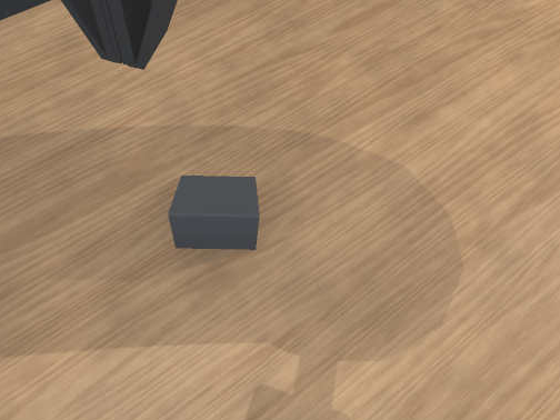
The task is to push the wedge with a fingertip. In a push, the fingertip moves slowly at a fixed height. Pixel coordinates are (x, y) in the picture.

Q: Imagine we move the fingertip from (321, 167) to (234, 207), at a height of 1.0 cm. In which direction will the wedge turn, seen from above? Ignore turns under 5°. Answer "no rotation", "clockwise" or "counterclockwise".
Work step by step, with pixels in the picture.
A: In the picture, it goes mostly left.
The center of mass is at (216, 211).
The push's line passes through the center of mass.
Pushing left, through the center of mass, slides it with almost no turn.
Answer: no rotation
